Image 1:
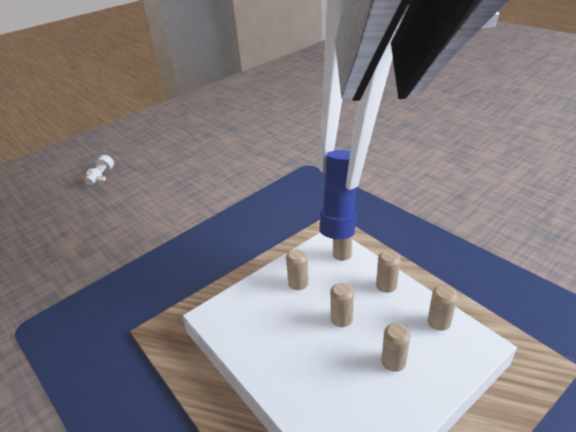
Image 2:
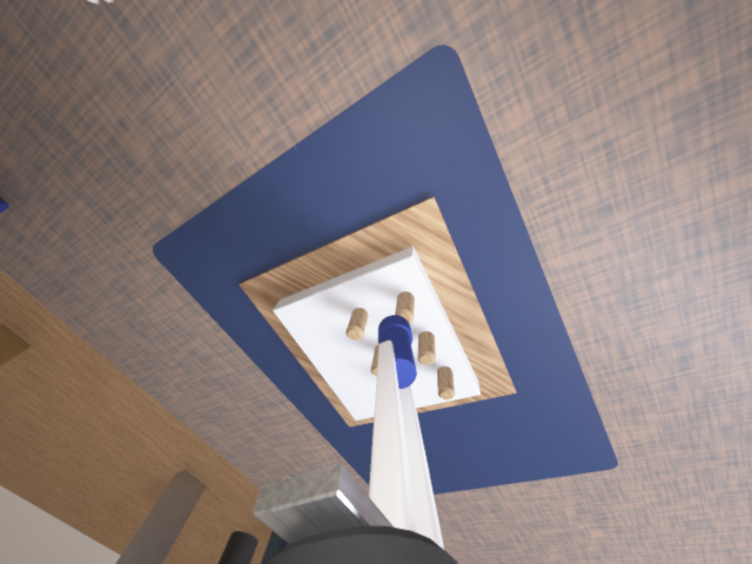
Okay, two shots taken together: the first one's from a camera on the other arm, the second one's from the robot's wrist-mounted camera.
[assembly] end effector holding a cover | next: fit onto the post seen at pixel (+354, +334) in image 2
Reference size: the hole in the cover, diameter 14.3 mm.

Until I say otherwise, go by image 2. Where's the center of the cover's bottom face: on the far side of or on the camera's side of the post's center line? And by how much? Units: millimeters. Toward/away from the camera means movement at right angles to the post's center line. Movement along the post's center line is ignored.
Camera's side, 15.2 mm
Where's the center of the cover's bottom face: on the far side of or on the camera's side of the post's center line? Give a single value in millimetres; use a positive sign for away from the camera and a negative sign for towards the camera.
-15.2
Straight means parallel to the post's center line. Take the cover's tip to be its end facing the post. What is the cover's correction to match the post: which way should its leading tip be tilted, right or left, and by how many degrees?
Right, 5 degrees
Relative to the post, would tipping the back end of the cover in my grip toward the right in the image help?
No
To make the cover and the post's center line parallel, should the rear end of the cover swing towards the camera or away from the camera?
Away
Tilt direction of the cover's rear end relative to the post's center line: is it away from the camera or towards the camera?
Towards
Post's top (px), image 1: (296, 254)
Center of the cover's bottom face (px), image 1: (336, 231)
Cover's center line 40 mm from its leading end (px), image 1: (341, 170)
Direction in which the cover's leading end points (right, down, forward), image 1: [-0.02, 0.91, 0.42]
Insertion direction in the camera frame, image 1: [0.07, 0.79, 0.61]
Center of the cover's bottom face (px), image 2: (394, 329)
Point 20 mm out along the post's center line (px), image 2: (348, 354)
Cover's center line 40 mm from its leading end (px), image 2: (397, 363)
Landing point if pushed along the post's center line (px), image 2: (394, 327)
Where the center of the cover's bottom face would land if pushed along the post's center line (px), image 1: (336, 234)
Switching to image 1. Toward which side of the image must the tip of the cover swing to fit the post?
Right
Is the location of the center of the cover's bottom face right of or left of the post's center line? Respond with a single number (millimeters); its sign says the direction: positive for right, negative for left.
+25.4
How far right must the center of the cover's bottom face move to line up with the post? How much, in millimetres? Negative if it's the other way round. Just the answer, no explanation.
-25.4
